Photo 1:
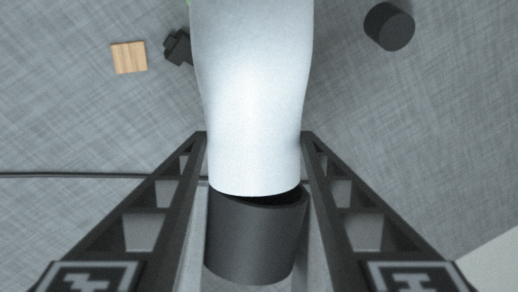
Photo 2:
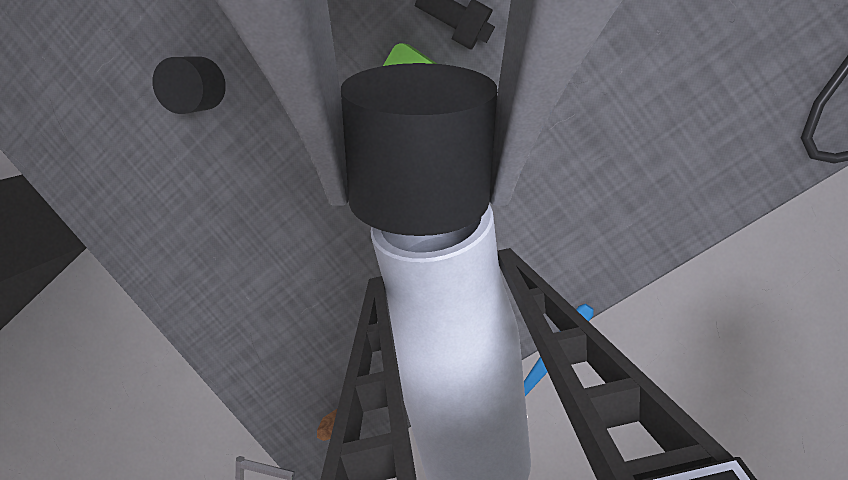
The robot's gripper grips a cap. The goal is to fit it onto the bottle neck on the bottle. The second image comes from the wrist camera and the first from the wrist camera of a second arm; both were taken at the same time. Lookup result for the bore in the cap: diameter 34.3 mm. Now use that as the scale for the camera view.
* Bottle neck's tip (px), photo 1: x=254, y=180
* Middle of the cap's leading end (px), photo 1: x=259, y=185
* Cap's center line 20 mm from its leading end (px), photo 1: x=251, y=231
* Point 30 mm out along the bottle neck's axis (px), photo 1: x=255, y=254
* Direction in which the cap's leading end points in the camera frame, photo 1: [0.16, -0.94, -0.30]
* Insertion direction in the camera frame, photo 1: [-0.02, -0.97, -0.24]
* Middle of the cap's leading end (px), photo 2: x=419, y=198
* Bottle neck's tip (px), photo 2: x=430, y=219
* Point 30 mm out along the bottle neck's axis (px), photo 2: x=412, y=120
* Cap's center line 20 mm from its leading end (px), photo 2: x=419, y=130
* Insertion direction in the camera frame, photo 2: [0.16, 0.77, 0.61]
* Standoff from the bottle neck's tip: 4 mm
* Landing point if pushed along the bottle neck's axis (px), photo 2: x=421, y=209
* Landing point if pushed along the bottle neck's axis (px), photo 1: x=259, y=176
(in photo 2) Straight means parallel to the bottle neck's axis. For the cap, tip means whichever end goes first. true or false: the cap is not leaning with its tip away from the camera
true
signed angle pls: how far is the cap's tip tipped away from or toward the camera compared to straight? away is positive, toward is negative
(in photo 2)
-4°
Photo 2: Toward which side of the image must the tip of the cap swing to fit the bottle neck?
Right
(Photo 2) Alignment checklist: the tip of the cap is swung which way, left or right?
left
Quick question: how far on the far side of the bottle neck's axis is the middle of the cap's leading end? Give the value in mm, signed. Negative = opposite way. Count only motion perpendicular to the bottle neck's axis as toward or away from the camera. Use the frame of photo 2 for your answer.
5
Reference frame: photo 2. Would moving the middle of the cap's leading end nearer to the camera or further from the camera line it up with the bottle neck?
Nearer
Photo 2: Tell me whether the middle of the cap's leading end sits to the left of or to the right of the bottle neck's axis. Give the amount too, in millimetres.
2 mm left
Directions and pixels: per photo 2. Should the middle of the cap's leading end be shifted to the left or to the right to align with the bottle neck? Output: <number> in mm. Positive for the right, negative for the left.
2
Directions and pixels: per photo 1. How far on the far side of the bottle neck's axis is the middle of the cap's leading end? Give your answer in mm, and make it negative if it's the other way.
6
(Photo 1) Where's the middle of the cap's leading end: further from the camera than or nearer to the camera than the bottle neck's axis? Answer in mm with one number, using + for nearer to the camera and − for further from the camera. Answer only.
-6
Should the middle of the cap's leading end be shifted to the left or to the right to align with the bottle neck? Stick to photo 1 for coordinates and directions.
Left
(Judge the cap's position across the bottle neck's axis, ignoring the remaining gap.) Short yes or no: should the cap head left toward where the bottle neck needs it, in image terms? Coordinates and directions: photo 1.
Yes
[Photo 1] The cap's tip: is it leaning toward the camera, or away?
toward
